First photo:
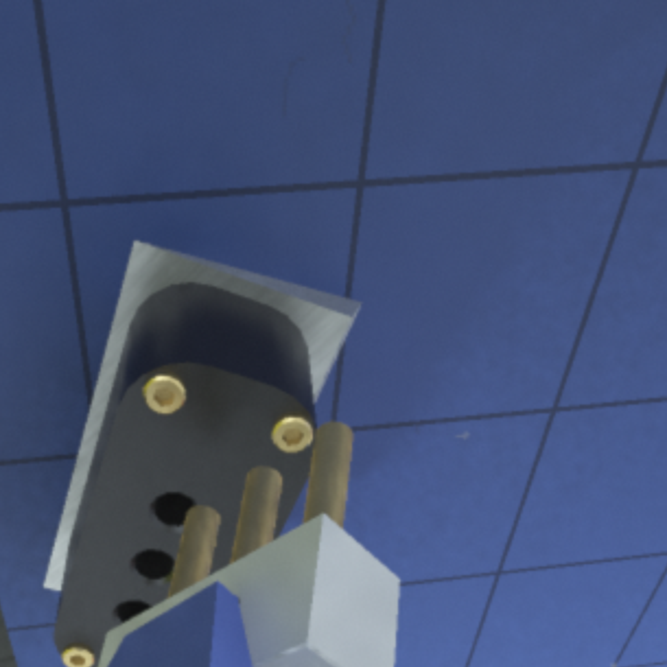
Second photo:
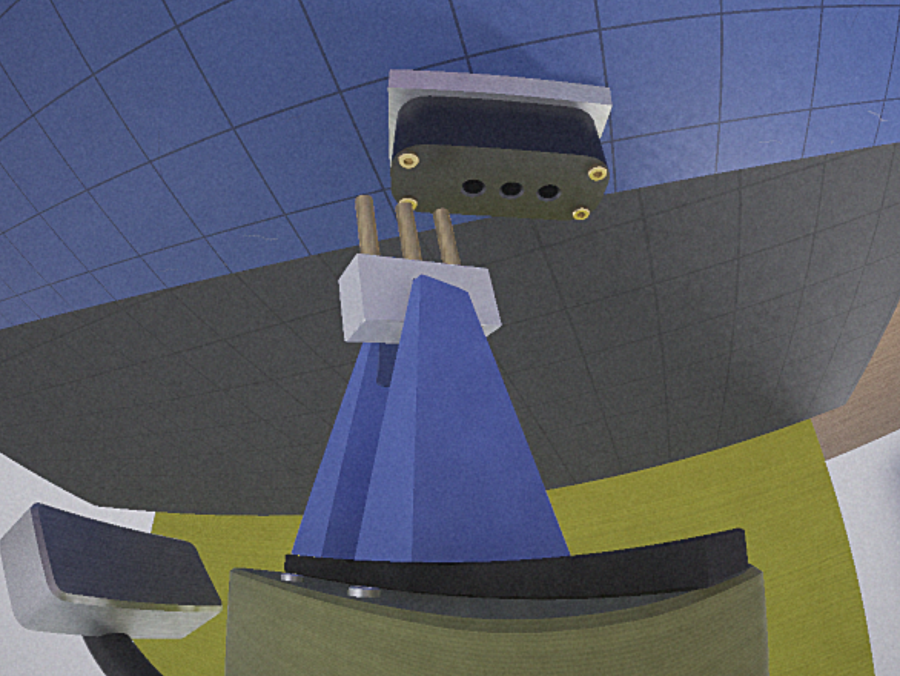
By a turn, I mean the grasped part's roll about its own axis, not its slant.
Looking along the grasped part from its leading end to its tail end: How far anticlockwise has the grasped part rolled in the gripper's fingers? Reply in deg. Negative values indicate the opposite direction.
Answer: -6
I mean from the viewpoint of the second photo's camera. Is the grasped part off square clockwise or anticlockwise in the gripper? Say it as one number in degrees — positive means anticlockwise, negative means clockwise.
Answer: 6
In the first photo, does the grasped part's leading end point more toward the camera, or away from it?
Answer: away
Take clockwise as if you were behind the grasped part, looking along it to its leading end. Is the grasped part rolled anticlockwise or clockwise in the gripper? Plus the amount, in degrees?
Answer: 6 deg anticlockwise
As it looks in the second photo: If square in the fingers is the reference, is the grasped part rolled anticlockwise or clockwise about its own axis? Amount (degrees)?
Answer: 6 deg anticlockwise
